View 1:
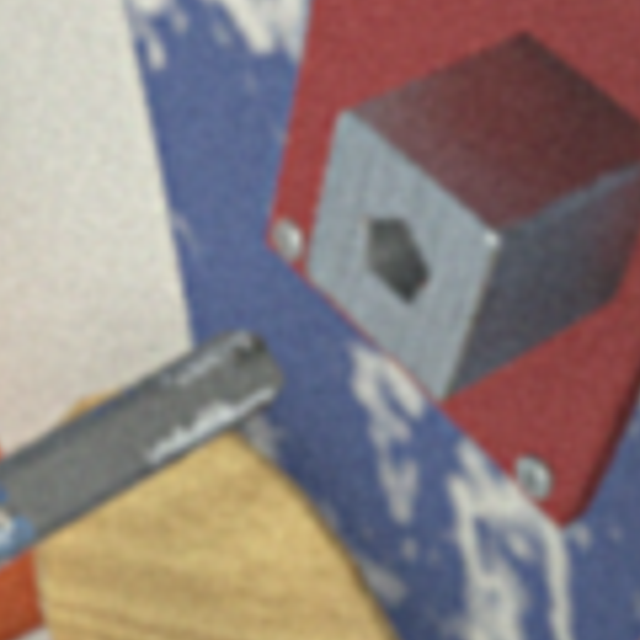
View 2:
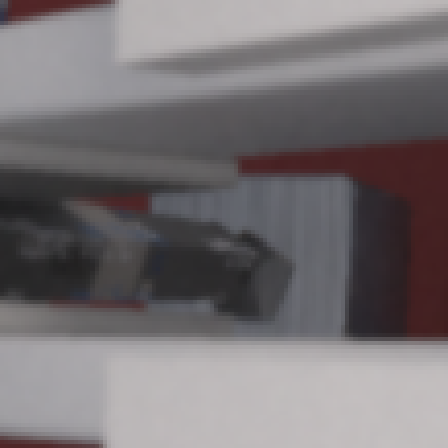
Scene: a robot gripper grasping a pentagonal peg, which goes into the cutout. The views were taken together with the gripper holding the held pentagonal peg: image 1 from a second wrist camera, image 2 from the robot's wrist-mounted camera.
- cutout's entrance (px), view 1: [393, 259]
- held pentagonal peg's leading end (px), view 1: [257, 364]
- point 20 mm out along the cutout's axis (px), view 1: [244, 334]
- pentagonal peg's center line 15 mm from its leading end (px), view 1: [132, 437]
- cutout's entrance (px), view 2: [244, 279]
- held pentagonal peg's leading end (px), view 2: [217, 266]
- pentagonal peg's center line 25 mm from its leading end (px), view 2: [137, 261]
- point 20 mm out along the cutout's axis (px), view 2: [185, 270]
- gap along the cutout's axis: 21.7 mm
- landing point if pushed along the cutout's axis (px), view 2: [279, 277]
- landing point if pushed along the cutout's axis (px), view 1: [418, 279]

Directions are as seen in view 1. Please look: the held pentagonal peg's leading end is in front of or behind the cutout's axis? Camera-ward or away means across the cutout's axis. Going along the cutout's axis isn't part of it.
in front

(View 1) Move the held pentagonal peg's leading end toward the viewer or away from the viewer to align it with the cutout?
away

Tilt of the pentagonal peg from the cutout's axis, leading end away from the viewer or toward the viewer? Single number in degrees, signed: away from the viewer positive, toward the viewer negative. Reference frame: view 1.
-0.7

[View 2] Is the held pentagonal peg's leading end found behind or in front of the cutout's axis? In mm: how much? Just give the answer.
3.5 mm in front

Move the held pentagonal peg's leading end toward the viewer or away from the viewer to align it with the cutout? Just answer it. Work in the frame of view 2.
away
